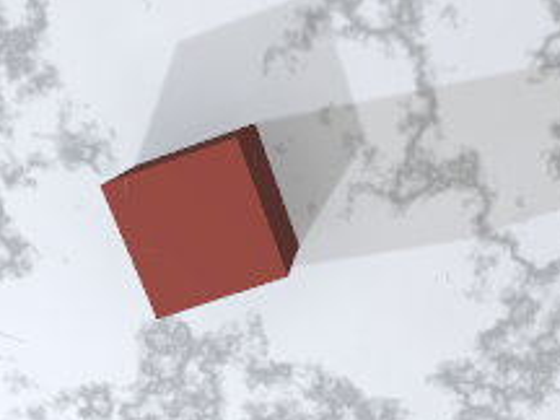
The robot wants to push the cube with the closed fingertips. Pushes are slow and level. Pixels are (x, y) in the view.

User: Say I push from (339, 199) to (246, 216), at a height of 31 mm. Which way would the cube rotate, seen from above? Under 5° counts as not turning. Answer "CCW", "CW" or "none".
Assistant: none
